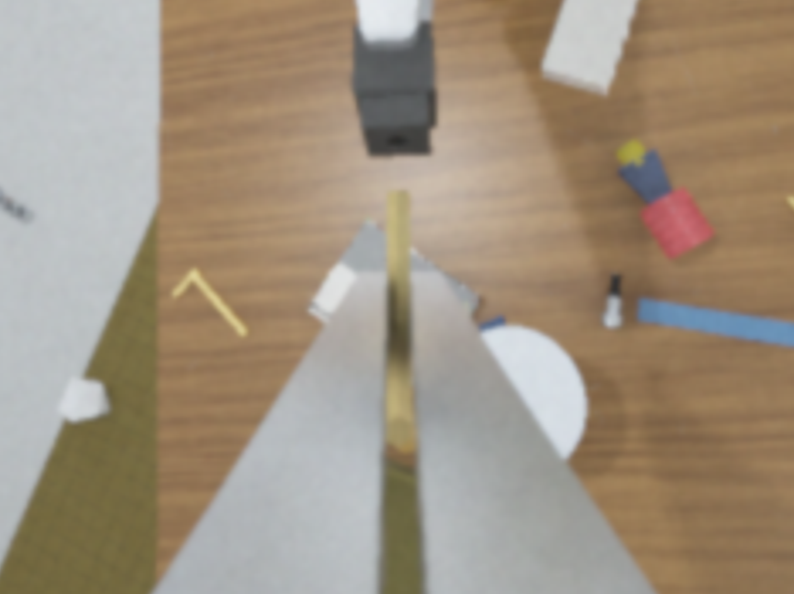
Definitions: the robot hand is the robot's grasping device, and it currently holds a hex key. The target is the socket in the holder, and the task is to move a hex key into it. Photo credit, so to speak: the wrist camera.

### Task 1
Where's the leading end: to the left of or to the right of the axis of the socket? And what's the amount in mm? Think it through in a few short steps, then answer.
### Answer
Leading end at (398, 193), socket at (397, 142)
Gap along the axis ≈ 13.5 mm
Pushed straight in, it lands at (398, 129)
Its miss has a component of 1.1 px to the right
Scale that way ≈ 5.06 px/mm
Offset = 1.1 / 5.06 = 0.2 mm
So: right, 0.2 mm
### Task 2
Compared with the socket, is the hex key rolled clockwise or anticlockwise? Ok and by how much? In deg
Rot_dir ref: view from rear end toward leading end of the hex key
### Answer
Can't tell exactly from this view: somewhere between 24 degrees clockwise and 37 degrees anticlockwise. I'd look again from closer, or from another side.
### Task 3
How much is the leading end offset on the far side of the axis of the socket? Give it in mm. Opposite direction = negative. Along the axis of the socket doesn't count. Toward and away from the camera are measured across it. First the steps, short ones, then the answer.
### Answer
Leading end at (398, 193), socket at (397, 142)
Gap along the axis ≈ 13.5 mm
Pushed straight in, it lands at (398, 129)
Its miss has a component of 13.1 px nearer to the camera
Scale that way ≈ 2.33 px/mm
Offset = 13.1 / 2.33 = 5.6 mm
So: -5.6
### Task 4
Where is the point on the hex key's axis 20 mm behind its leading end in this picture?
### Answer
(399, 301)
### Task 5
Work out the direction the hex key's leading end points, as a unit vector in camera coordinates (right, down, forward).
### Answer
[0.00, -0.89, 0.46]
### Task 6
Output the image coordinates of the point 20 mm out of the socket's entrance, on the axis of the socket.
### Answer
(397, 237)
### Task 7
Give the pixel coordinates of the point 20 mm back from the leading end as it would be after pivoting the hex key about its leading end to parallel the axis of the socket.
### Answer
(399, 299)
